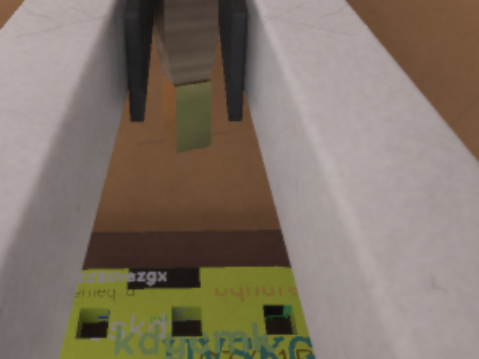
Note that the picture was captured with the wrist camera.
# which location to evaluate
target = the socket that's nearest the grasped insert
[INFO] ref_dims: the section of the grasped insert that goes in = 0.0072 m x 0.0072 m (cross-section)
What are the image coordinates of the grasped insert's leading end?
(186, 142)
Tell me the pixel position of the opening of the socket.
(186, 321)
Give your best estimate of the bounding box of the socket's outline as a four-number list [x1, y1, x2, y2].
[171, 306, 202, 336]
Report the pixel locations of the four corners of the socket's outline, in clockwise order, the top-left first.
(171, 306), (201, 306), (202, 336), (171, 336)
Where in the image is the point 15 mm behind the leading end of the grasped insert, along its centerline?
(186, 70)
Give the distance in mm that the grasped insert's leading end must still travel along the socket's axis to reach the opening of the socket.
55 mm
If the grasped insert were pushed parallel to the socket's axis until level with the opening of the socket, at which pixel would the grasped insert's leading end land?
(187, 312)
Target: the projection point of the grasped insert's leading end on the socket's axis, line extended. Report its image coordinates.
(186, 150)
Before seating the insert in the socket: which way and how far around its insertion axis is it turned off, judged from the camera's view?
counterclockwise 23°
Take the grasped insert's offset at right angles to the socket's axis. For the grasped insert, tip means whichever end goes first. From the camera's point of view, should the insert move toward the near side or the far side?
Toward the near side.
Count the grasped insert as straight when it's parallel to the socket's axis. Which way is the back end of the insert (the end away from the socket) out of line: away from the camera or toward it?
Away from the camera
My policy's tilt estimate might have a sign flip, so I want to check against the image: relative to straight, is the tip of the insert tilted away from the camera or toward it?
The tip is tilted toward the camera.
